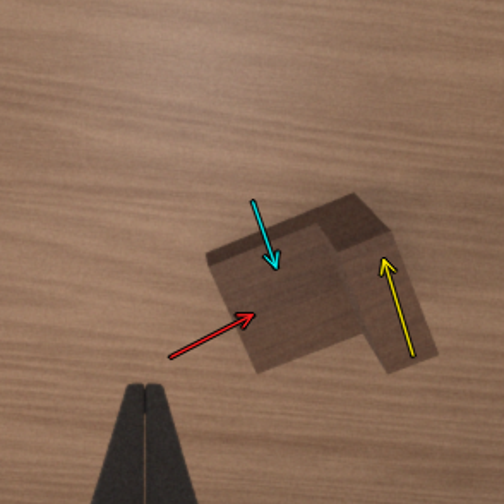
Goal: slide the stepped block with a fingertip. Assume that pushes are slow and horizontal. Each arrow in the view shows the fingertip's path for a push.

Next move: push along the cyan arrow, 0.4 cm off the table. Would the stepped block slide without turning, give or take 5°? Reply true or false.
false
